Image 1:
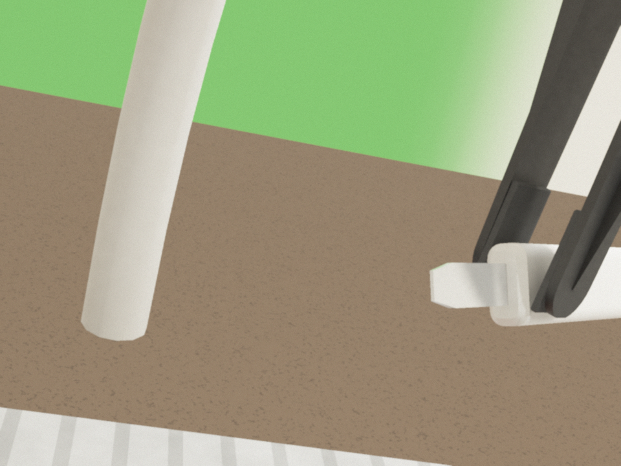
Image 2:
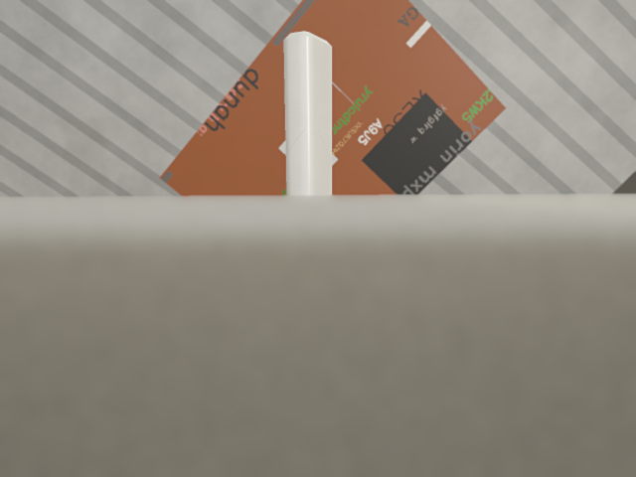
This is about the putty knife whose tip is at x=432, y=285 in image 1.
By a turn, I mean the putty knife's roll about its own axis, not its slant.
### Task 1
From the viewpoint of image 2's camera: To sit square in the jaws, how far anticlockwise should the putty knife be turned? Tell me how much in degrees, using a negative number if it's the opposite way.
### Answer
28

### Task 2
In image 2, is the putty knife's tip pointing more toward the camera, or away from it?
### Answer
Away

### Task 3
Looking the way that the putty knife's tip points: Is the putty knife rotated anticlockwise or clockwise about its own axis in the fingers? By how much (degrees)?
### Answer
Clockwise, 28 deg

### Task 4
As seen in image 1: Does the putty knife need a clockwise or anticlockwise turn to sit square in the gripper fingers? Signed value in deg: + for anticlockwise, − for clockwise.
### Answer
-28
